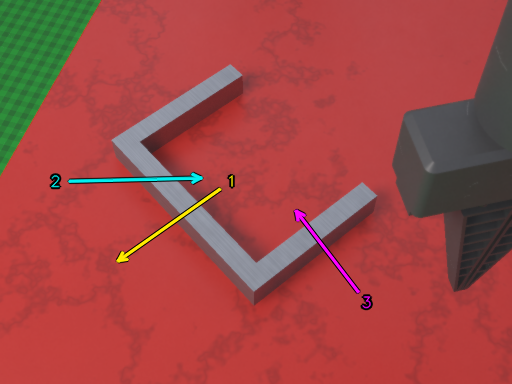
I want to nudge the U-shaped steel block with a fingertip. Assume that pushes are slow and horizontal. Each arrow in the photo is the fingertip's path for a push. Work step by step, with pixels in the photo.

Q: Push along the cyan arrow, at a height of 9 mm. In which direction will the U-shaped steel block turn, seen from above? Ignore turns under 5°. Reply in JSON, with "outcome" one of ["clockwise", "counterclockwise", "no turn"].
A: Center of mass: [222, 189]
Path: [69, 181] to [200, 178]
Looking along the push, its line passes 11 mm left of the center of mass.
Pushing on the left turns it clockwise.
Answer: {"outcome": "clockwise"}
